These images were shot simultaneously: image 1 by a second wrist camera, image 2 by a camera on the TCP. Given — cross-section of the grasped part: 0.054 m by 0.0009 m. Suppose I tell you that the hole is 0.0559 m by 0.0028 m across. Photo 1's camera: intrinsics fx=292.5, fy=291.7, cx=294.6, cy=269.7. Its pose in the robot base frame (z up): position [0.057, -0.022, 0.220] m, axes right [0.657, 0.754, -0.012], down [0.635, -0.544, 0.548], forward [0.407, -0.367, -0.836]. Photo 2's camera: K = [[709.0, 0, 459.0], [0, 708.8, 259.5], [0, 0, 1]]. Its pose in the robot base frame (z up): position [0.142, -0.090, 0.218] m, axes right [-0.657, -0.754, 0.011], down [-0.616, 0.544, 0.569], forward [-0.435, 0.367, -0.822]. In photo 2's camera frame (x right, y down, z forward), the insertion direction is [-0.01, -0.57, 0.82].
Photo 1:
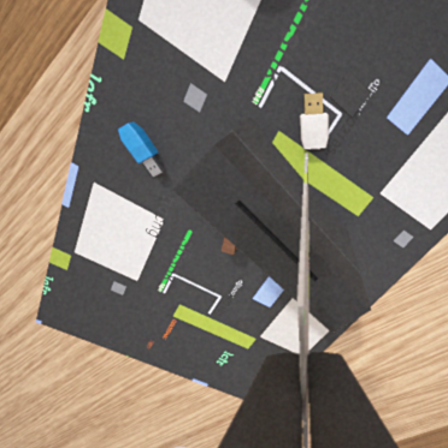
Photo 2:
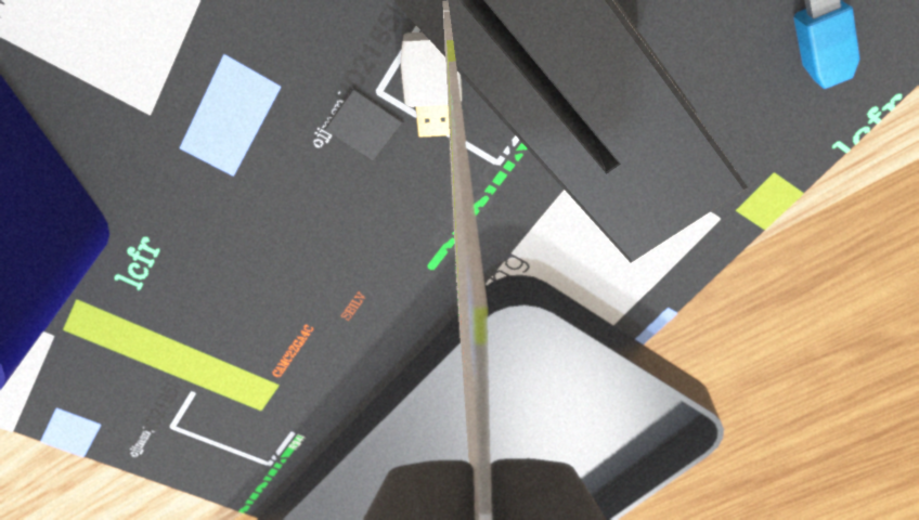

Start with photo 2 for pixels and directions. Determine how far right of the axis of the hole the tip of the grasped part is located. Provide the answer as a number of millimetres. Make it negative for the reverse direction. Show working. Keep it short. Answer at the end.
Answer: Tip at (452, 153), hole at (523, 61)
Gap along the axis ≈ 3.9 mm
Pushed straight in, it lands at (452, 143)
Its miss has a component of 79.6 px left
Scale that way ≈ 5.49 px/mm
Offset = 79.6 / 5.49 = 14.5 mm
Answer: -14.5
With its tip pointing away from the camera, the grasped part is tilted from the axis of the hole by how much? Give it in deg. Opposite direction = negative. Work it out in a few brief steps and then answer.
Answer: Tip at (452, 153)
50 mm back along its center line: (465, 314)
If it were straight, that would be at (453, 329)
The difference has a component of 13.2 px towards the camera
At about 6.19 px/mm, that's 13.2 / 6.19 = 2.1 mm
Its tail end leans asin(2.1 / 50) = 2° that way, so its tip points away from the camera
Answer: 2
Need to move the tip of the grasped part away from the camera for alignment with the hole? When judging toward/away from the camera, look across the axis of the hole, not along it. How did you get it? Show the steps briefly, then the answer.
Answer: Photo 2: tip at (452, 153), hole at (523, 61)
Photo 1: tip at (307, 217), hole at (280, 244)
Let g be the gap along the axis, d the offset away from photo 2's camera, and s the offset to the right in photo 2
s ≈ -14.5 mm
In photo 2 it looks 12.2 mm out along the axis: 0.34 g + 0.93 d + 0.15 s = 12.2
In photo 1 it looks -13.3 mm out along the axis: 0.48 g - 0.85 d + 0.22 s = -13.3
Solving: g = 3.8 mm, d = 14.1 mm
Answer: no
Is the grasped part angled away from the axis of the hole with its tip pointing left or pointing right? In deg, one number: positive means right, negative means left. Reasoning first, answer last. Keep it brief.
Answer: Tip at (452, 153)
50 mm back along its center line: (465, 314)
If it were straight, that would be at (453, 329)
The difference has a component of 14.4 px right
At about 7.96 px/mm, that's 14.4 / 7.96 = 1.8 mm
Its tail end leans asin(1.8 / 50) = 2° that way, so its tip points left
Answer: -2
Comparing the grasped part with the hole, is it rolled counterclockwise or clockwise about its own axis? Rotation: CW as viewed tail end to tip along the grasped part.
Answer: clockwise
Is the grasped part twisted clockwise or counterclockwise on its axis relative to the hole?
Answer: clockwise
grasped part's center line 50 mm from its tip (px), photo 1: (306, 290)
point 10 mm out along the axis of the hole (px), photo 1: (278, 254)
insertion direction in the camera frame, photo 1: [0.01, -0.55, 0.84]
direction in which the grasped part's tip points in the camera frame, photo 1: [0.04, -0.59, 0.81]
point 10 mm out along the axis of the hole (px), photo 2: (528, 82)
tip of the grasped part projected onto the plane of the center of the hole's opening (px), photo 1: (307, 213)
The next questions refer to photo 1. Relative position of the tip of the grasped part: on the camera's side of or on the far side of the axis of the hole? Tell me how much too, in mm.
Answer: camera's side, 16.3 mm
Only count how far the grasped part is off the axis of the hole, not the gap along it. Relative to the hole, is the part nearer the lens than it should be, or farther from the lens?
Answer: Nearer
